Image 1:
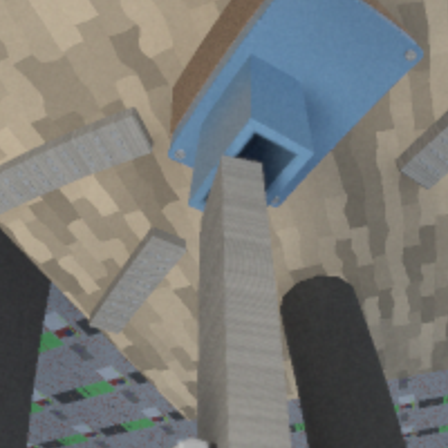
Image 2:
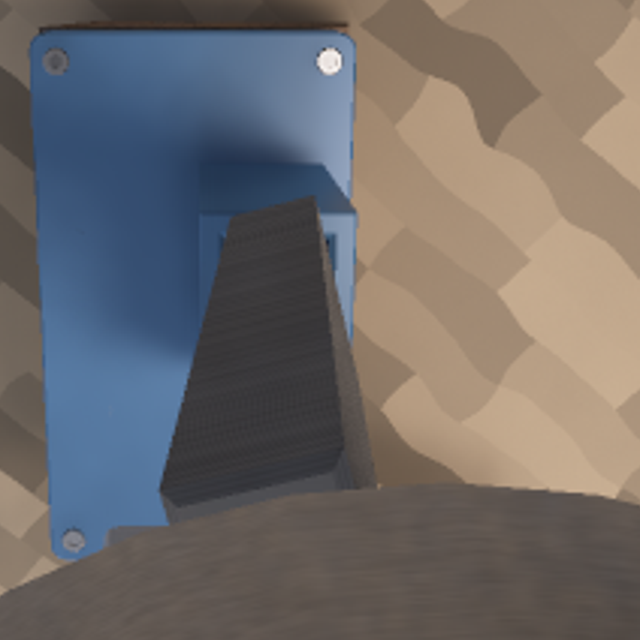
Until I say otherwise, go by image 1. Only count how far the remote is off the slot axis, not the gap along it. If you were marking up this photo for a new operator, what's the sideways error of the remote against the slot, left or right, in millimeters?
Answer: Left, 6.5 mm
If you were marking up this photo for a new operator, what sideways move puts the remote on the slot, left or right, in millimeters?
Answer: Right, 6.5 mm
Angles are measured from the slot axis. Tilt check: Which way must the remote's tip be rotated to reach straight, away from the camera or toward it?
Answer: The tip must be rotated 2° away from the camera.
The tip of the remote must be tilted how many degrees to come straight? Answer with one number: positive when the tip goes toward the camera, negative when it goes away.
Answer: -2°
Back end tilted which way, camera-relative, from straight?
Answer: Away from the camera.
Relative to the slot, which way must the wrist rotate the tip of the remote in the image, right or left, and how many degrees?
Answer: Right, 3 degrees
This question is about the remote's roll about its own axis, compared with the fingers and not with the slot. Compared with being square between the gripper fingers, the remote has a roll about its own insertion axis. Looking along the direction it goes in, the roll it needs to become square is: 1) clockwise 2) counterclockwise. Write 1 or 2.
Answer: 1
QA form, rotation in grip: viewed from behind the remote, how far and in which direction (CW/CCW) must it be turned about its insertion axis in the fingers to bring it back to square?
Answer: 15° CW
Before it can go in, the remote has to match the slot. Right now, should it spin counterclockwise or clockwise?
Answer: clockwise
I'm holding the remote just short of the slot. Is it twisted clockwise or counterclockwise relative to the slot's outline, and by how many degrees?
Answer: Counterclockwise, 15 degrees.
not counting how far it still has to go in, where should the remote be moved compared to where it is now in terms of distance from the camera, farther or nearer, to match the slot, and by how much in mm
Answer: nearer, 5.2 mm
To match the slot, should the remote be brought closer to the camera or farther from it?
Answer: Closer
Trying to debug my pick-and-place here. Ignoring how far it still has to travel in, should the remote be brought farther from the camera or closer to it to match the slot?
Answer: Closer
